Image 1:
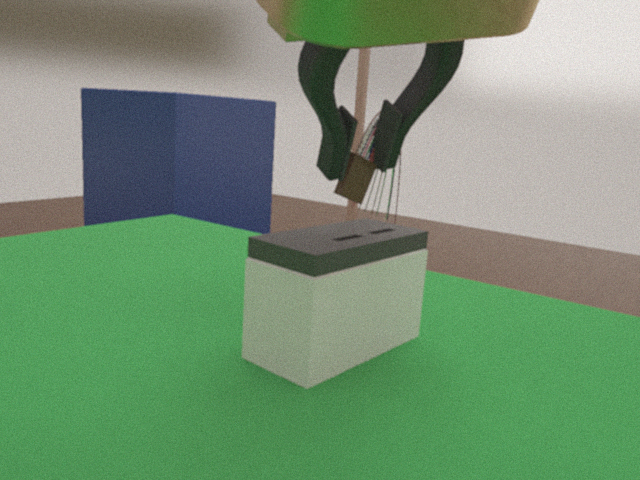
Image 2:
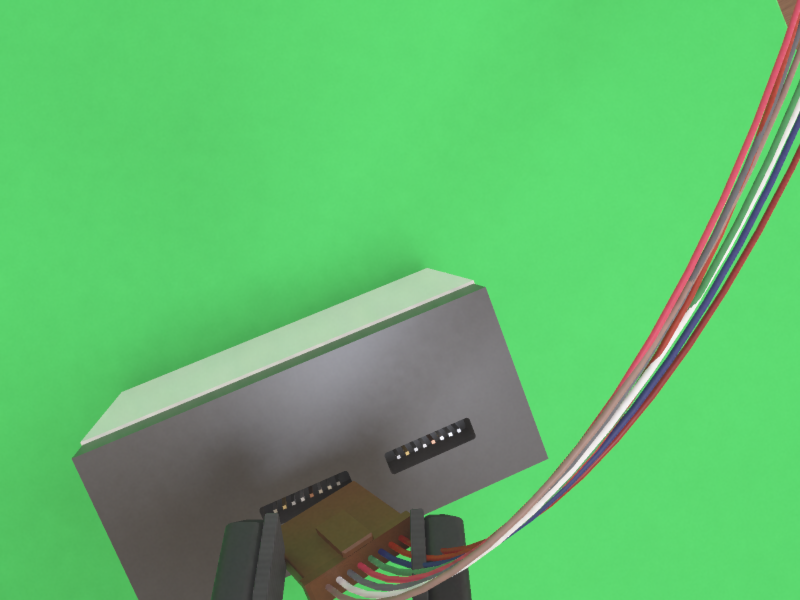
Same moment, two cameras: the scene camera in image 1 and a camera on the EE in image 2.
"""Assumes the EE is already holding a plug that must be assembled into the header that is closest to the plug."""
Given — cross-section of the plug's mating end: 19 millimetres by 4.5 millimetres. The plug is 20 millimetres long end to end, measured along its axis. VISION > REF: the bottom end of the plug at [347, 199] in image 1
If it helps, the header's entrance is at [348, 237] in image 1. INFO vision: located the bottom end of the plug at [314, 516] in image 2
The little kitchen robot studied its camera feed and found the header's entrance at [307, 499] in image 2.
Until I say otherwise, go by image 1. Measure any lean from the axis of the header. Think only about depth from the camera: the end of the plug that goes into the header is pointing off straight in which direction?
Toward the camera
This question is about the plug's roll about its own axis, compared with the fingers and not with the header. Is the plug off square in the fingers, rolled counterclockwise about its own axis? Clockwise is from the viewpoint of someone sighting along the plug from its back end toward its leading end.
yes
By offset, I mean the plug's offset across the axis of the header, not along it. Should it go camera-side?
Yes.
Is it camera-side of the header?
No.
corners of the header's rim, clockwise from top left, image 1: [330, 239], [356, 234], [364, 236], [339, 241]
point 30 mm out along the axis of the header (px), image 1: [353, 173]
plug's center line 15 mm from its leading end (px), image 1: [359, 168]
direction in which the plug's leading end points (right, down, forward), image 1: [-0.37, 0.93, 0.07]
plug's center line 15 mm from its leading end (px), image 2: [350, 548]
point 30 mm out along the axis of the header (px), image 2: [318, 564]
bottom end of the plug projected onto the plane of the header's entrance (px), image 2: [308, 483]
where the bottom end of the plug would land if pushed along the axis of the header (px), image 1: [344, 236]
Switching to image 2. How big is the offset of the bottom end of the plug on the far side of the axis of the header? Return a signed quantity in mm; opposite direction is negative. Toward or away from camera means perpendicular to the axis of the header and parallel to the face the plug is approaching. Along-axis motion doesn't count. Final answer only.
-3
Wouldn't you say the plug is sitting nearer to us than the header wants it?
Yes
